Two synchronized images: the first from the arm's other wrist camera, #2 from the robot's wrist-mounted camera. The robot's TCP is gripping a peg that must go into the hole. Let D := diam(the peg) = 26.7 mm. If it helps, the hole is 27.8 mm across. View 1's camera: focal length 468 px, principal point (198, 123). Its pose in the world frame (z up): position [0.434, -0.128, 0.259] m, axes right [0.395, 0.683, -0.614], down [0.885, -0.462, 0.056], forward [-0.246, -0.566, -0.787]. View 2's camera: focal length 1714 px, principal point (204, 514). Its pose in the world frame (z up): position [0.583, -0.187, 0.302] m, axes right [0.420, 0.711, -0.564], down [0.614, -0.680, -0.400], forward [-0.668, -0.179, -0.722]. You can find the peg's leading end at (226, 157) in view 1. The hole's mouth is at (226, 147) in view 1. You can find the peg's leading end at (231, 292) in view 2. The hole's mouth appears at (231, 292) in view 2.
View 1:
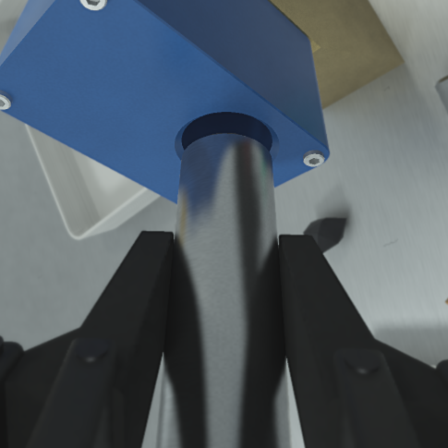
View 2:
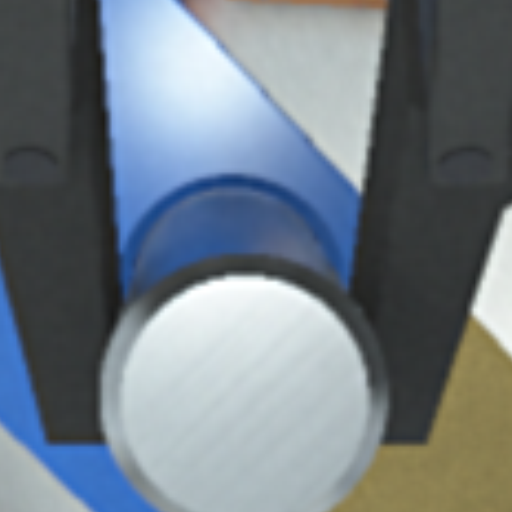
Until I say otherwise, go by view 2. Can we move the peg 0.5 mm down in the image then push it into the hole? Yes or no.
Yes. It's already straight, so go ahead.
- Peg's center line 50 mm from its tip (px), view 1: (224, 333)
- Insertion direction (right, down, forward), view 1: [0.05, -0.74, 0.67]
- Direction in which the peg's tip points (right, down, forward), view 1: [0.05, -0.74, 0.67]
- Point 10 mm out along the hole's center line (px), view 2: (232, 302)
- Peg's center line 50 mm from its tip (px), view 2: (238, 354)
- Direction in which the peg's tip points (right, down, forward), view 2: [0.00, -0.25, 0.97]
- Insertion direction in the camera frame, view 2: [0.00, -0.25, 0.97]
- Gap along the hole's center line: 4.3 mm
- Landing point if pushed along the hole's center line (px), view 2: (231, 288)
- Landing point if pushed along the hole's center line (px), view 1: (226, 146)
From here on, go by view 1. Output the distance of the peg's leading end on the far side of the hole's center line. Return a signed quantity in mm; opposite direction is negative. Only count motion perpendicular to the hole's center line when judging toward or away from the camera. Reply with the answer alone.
-0.5
